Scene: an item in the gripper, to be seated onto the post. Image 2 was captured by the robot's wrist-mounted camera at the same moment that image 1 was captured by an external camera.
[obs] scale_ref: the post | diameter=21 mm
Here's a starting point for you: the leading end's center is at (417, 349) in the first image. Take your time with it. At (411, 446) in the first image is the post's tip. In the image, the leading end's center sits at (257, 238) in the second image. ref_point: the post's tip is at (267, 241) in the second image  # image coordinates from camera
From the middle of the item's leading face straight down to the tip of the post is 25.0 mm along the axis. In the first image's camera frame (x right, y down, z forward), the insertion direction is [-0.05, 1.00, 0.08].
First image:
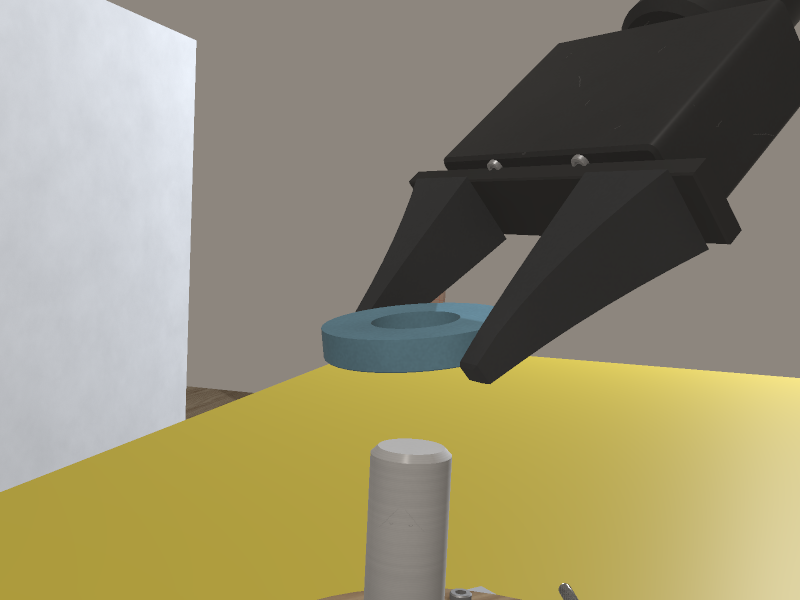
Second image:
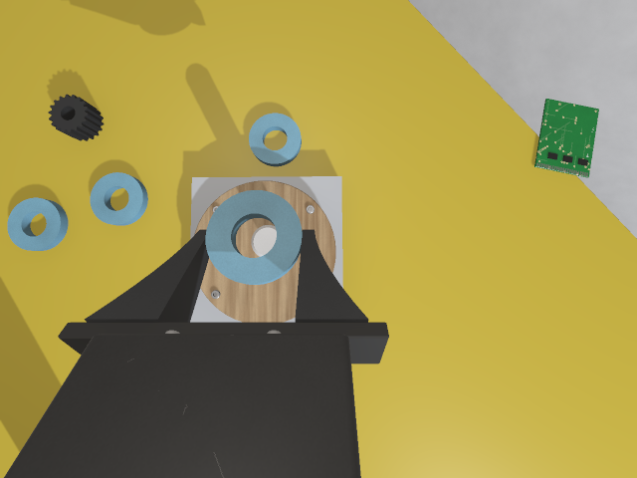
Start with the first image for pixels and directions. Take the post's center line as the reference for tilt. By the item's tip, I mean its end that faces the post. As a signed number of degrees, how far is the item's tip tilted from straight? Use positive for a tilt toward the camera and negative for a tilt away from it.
-5°
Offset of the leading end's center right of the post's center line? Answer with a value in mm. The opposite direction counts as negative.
0
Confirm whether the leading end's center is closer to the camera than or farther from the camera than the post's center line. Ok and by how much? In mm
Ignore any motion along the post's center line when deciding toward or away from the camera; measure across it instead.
1 mm closer
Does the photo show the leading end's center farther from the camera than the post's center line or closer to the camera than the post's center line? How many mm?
1 mm closer
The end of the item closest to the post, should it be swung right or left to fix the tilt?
It should be swung left.
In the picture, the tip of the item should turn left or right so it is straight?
left
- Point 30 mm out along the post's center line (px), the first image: (417, 330)
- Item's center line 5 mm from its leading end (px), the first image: (416, 330)
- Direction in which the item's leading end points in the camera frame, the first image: [0.07, 0.98, 0.16]
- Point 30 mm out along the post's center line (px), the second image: (256, 238)
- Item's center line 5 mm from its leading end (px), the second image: (255, 236)
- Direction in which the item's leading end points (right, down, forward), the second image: [0.00, 0.21, 0.98]
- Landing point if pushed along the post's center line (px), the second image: (266, 241)
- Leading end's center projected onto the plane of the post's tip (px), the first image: (413, 447)
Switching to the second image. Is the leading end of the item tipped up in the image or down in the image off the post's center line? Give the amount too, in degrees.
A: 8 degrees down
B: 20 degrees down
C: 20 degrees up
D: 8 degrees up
A
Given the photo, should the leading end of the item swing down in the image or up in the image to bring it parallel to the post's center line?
Up
